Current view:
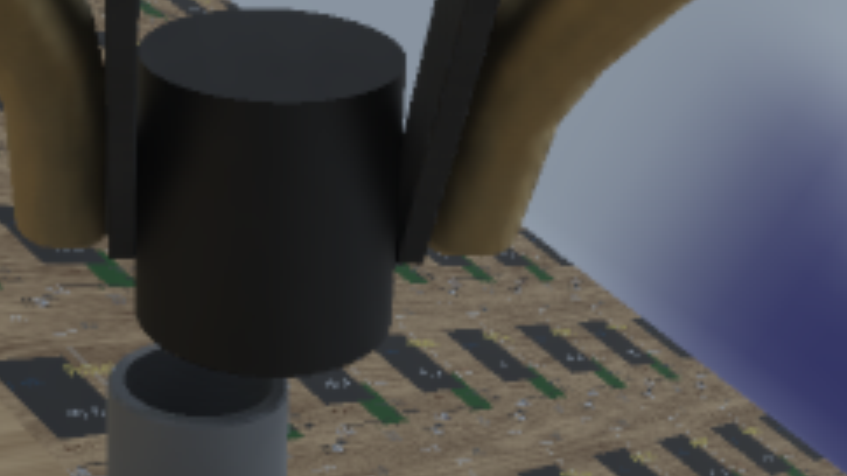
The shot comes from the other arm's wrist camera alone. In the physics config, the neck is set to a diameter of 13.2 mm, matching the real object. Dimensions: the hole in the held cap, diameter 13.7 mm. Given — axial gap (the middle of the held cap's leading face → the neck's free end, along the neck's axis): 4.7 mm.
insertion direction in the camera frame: [-0.01, 0.97, 0.25]
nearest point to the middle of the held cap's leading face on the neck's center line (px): [199, 319]

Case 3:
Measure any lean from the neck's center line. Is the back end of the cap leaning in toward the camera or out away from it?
toward

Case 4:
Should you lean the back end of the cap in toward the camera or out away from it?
away
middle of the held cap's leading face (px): [262, 313]
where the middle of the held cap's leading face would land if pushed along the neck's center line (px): [260, 373]

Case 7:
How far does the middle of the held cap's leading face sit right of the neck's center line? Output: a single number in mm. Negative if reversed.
+4.5

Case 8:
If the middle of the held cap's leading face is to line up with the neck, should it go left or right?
left
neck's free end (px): [198, 379]
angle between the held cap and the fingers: 37°
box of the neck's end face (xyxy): [107, 337, 289, 425]
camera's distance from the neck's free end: 13.9 cm
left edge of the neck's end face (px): [107, 375]
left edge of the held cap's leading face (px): [135, 308]

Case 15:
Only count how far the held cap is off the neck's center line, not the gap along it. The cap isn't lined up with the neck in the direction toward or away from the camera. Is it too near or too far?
Too far

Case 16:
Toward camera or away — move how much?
1.4 mm toward the camera.
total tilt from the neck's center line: 3°
